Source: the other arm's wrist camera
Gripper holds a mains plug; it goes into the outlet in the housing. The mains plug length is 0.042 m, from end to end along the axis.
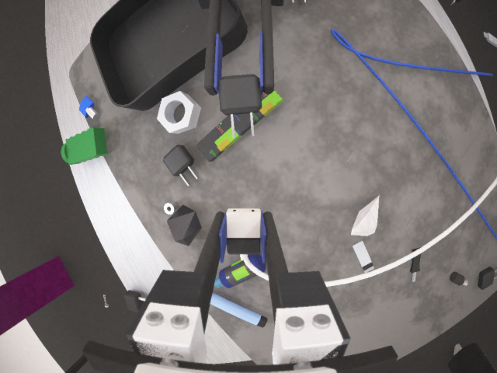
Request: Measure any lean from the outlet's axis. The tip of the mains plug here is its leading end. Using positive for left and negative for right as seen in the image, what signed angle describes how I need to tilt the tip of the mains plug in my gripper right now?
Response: 5°
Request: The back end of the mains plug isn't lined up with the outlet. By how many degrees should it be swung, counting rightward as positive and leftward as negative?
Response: +5°
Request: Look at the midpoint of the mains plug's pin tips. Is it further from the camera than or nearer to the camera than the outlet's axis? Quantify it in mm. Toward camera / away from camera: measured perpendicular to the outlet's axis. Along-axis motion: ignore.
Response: Unclear from this view: somewhere between 17.0 mm nearer and 1.0 mm nearer. I'd look again from closer, or from another side.
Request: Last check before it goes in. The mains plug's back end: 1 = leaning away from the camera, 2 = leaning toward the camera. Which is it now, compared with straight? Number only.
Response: 2
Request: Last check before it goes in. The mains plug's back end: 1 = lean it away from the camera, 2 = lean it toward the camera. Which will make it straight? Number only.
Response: 1
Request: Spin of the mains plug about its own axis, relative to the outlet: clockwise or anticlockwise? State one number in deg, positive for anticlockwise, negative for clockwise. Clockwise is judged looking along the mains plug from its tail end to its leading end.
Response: 0
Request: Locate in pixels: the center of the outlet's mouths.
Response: (243, 210)
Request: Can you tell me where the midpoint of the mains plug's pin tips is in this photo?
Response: (243, 137)
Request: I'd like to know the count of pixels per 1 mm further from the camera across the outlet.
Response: 0.3
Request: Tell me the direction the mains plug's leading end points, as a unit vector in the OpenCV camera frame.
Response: [0.08, 0.98, 0.19]
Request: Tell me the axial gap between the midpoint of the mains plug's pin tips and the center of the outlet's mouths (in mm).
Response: 49.8
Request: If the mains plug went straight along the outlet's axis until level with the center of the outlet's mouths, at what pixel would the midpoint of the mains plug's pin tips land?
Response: (243, 211)
